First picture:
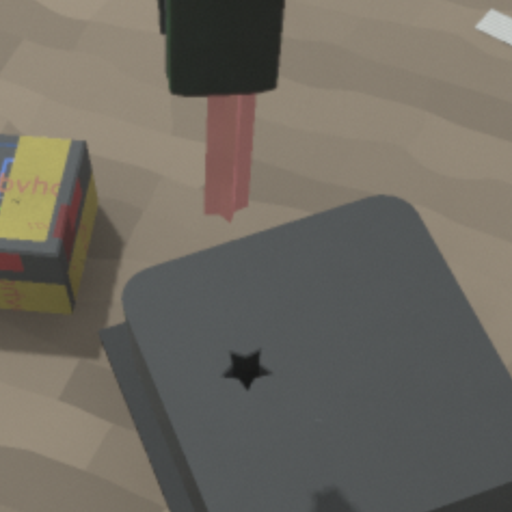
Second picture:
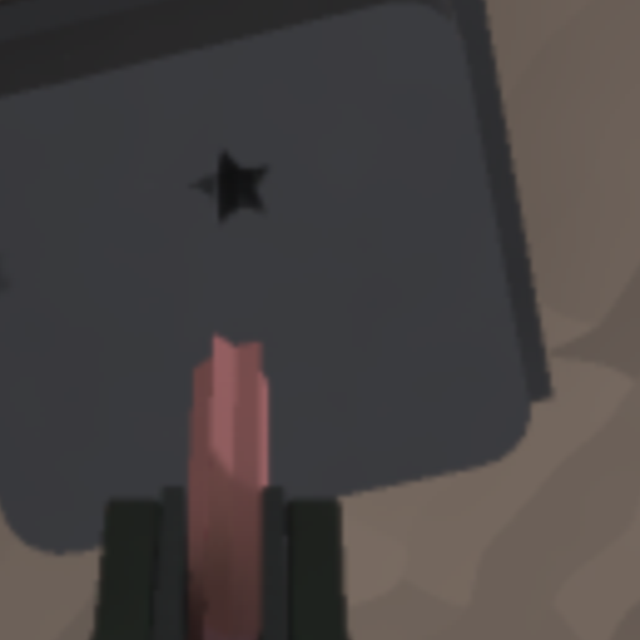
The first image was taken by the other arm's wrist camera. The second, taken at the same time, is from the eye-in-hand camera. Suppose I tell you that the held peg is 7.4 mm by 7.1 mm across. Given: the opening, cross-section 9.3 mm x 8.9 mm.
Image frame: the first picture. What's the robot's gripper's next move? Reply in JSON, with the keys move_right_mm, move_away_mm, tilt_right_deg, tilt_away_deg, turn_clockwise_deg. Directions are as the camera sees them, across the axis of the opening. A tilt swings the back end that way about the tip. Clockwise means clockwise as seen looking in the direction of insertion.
{"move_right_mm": 1.8, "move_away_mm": 0.4, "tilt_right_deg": -5, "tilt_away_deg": 1, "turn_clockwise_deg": 13}
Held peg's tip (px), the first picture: [224, 204]
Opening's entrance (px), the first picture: [246, 368]
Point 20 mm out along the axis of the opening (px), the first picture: [241, 305]
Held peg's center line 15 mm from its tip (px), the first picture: [227, 139]
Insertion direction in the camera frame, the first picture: [0.02, 0.45, 0.89]
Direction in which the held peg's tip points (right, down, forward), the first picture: [-0.07, 0.45, 0.89]
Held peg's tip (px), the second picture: [232, 364]
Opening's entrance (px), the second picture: [232, 188]
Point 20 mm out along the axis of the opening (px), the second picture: [233, 260]
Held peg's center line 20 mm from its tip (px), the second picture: [229, 484]
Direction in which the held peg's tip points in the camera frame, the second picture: [0.00, -0.66, 0.75]
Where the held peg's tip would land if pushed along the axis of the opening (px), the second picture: [230, 174]
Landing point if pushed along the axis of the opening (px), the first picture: [237, 370]
